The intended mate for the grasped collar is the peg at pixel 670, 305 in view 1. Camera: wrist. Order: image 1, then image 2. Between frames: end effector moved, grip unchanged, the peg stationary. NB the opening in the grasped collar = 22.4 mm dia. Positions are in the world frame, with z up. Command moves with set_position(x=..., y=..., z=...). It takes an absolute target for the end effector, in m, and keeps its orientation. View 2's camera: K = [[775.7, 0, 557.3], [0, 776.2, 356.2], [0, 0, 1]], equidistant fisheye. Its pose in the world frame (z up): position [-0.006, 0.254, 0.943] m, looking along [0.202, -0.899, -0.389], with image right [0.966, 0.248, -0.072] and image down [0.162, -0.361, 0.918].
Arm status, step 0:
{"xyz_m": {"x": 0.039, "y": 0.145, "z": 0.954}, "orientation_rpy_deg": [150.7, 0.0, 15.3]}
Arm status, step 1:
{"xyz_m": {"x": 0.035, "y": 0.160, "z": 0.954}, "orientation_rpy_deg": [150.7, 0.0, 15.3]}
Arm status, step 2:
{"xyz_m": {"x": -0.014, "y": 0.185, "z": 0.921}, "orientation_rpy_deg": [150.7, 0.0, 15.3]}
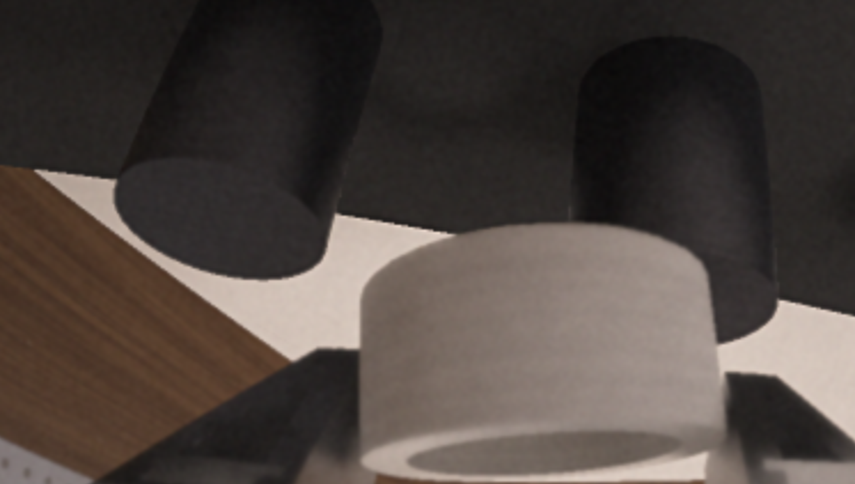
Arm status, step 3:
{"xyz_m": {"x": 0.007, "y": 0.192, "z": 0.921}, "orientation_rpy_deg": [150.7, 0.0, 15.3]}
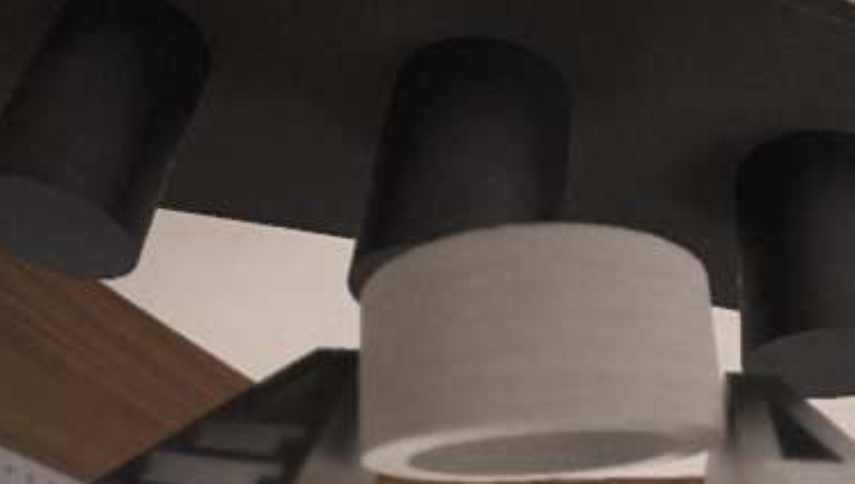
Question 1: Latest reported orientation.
[150.7, 0.0, 15.3]
